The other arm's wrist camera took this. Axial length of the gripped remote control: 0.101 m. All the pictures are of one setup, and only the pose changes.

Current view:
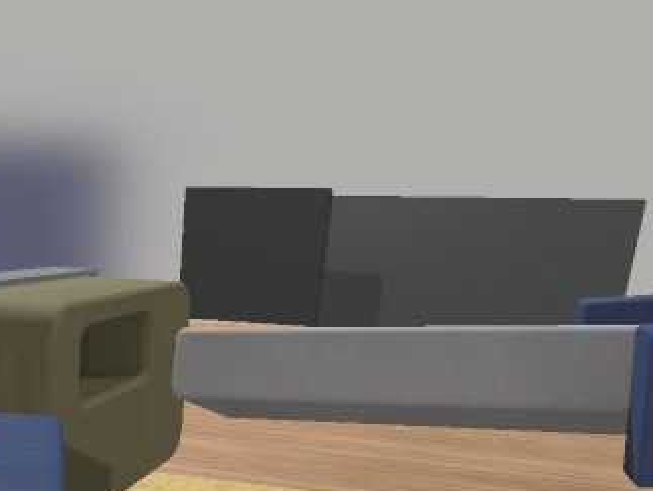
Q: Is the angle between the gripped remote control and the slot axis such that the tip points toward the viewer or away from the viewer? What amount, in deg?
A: Away, 4 degrees
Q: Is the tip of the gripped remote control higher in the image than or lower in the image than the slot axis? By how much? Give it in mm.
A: Lower, 3 mm
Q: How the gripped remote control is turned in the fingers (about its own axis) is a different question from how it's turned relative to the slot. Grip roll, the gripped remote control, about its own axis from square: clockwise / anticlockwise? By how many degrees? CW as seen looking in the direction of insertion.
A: Clockwise, 18 degrees
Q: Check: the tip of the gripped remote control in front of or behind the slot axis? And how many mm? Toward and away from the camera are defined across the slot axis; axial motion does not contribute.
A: 0 mm
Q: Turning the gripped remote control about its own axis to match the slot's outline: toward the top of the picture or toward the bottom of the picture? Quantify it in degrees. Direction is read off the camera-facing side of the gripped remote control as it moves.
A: Down, 18 degrees

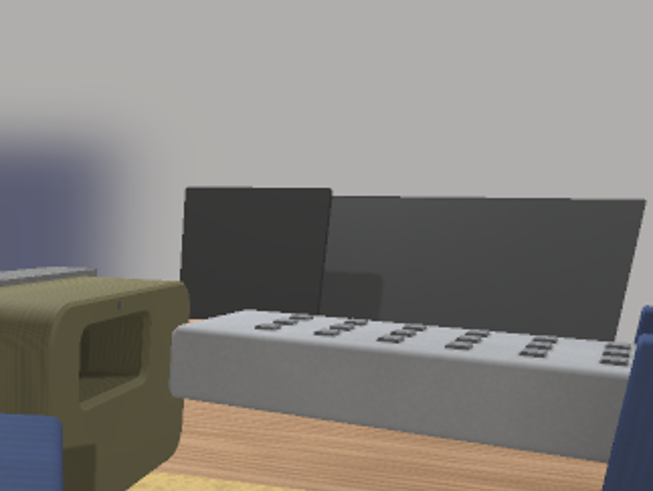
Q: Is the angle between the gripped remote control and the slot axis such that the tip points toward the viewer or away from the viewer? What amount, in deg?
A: Away, 8 degrees
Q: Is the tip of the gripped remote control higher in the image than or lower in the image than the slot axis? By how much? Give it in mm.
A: Higher, 4 mm
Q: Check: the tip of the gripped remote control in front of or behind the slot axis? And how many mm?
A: In front, 7 mm
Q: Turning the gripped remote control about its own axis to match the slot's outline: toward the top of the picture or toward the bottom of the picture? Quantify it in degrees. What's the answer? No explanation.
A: 0 degrees

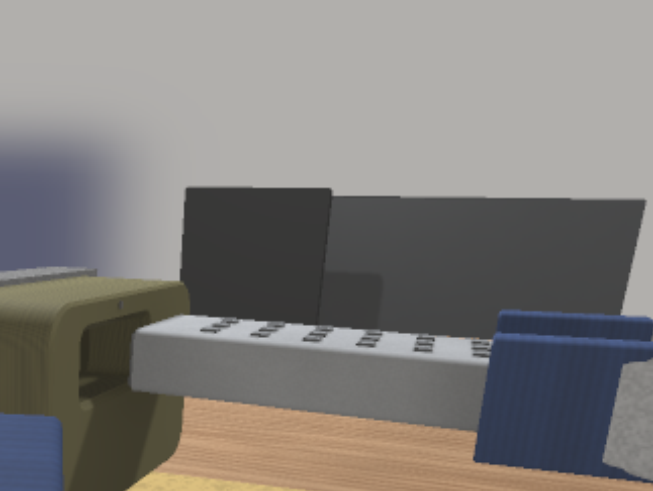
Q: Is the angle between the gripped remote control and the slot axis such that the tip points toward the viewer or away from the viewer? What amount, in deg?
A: Toward, 2 degrees
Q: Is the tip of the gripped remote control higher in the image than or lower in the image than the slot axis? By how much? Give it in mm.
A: Higher, 3 mm
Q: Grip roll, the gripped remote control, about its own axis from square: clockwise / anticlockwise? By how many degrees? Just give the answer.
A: 0 degrees
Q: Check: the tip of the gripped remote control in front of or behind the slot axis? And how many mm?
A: Behind, 18 mm
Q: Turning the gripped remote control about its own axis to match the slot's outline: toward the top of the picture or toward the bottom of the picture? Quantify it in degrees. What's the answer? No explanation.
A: 0 degrees

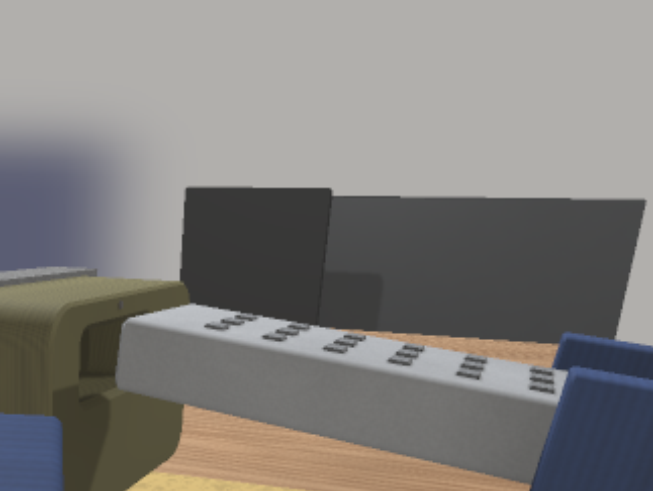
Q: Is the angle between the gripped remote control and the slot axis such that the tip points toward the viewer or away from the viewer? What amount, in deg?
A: Away, 2 degrees
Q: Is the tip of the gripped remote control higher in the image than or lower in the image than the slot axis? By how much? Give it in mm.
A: Higher, 4 mm
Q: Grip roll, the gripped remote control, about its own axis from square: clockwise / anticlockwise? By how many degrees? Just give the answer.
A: 0 degrees
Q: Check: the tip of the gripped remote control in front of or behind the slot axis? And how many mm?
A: In front, 12 mm
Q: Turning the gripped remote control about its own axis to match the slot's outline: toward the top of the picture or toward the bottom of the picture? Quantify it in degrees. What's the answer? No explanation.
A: 0 degrees

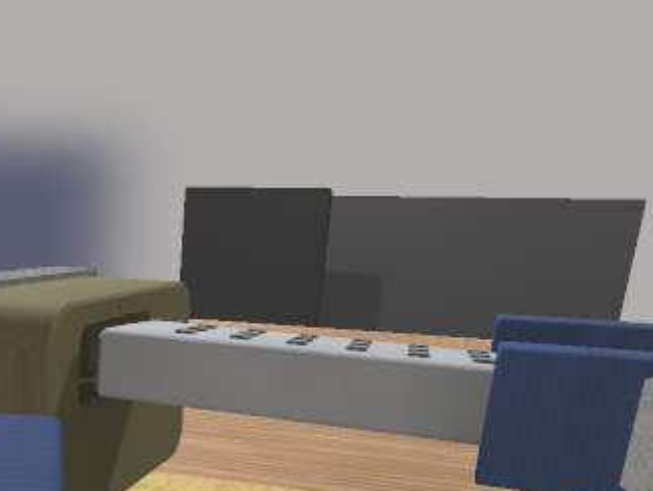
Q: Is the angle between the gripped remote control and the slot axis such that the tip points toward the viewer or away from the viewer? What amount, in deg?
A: Toward, 4 degrees
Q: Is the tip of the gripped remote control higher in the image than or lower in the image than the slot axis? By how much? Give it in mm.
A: Higher, 1 mm
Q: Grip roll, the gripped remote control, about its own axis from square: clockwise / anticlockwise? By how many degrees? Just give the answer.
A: Clockwise, 3 degrees
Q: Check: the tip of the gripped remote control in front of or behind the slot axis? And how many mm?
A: In front, 3 mm
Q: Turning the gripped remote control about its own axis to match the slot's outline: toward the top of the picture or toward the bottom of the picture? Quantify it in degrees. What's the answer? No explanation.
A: Down, 3 degrees

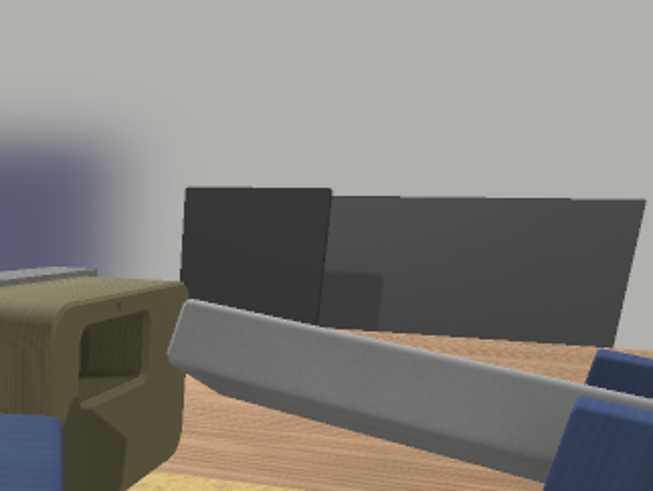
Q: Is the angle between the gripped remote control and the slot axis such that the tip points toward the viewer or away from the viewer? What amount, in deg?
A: Away, 7 degrees
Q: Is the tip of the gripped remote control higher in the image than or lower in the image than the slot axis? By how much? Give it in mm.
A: Higher, 4 mm
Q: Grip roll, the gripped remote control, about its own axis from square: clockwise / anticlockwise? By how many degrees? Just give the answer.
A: Clockwise, 23 degrees
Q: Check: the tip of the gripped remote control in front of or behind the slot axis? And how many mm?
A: Behind, 8 mm
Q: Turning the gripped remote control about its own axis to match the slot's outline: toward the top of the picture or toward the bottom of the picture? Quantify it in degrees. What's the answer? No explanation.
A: Down, 21 degrees

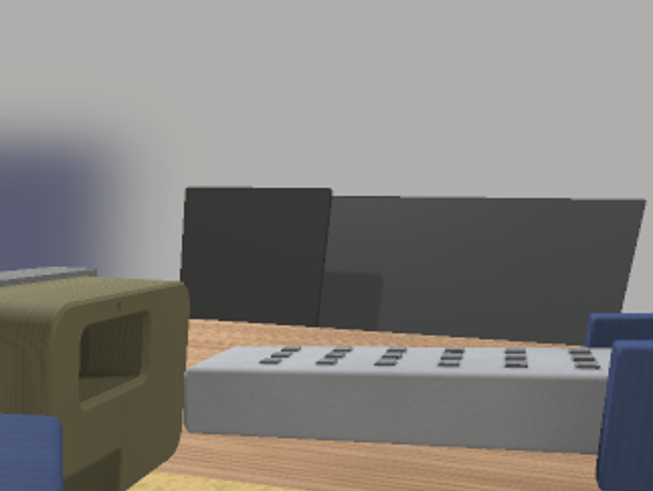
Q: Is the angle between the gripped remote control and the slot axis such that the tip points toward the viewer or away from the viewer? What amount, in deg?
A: Away, 2 degrees
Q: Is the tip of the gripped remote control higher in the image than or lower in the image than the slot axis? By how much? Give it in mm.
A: Lower, 5 mm
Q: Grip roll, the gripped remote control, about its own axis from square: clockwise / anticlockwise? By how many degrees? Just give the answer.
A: 0 degrees
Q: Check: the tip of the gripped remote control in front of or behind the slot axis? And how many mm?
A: Behind, 6 mm
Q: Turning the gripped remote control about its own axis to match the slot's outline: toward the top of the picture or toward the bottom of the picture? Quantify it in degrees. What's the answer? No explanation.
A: 0 degrees

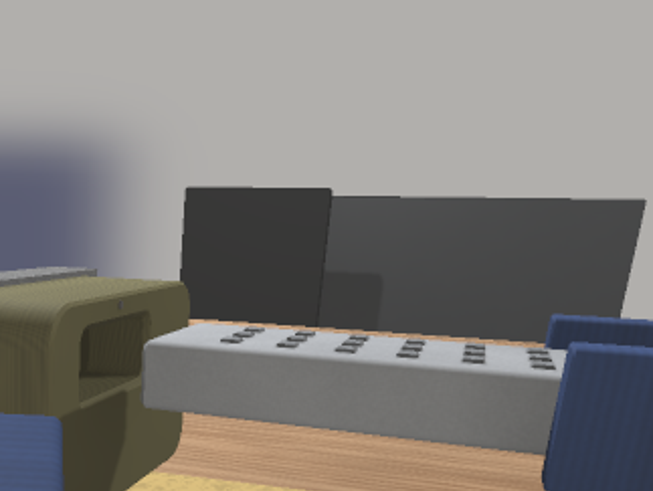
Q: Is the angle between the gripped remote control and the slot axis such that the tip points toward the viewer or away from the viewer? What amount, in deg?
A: 0 degrees
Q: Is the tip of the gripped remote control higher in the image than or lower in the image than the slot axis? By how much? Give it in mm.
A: 0 mm
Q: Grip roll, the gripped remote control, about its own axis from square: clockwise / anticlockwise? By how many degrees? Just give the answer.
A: 0 degrees
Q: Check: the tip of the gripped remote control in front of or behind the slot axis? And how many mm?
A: 0 mm
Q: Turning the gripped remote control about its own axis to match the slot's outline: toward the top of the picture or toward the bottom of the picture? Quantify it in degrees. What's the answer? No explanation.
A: 0 degrees
